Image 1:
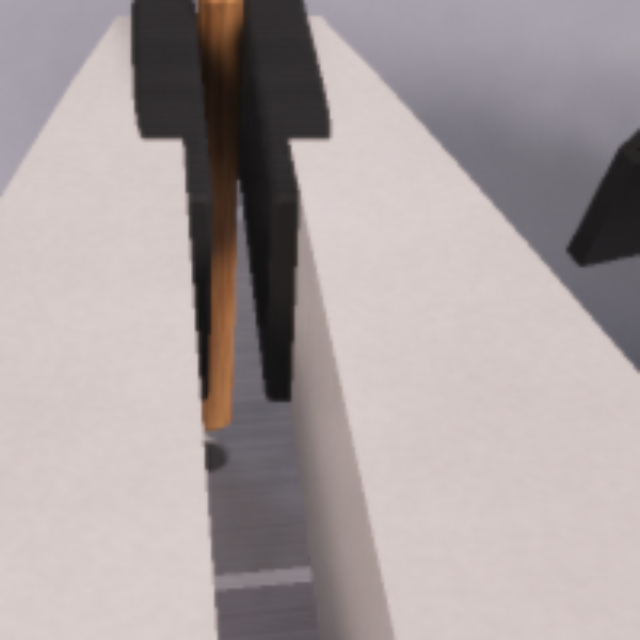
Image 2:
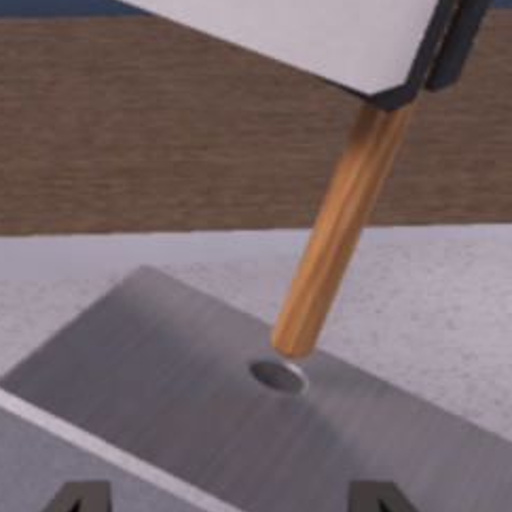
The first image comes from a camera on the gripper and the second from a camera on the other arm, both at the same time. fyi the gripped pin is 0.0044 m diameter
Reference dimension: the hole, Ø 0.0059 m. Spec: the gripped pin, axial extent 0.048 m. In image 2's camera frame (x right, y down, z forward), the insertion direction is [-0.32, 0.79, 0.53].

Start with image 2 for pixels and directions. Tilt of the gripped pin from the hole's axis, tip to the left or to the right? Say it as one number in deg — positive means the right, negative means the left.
0
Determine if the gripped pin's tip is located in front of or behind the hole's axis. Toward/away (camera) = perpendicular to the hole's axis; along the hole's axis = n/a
In front
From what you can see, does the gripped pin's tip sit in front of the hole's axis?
Yes
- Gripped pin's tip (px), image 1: (210, 422)
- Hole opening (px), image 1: (198, 454)
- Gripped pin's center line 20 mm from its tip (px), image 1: (214, 254)
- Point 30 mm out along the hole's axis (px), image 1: (202, 200)
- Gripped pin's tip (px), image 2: (288, 350)
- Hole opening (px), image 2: (278, 374)
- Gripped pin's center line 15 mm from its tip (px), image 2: (343, 217)
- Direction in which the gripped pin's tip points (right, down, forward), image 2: [-0.32, 0.79, 0.53]
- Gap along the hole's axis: 3.6 mm
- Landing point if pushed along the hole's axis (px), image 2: (276, 380)
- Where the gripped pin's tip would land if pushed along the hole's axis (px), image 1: (210, 451)
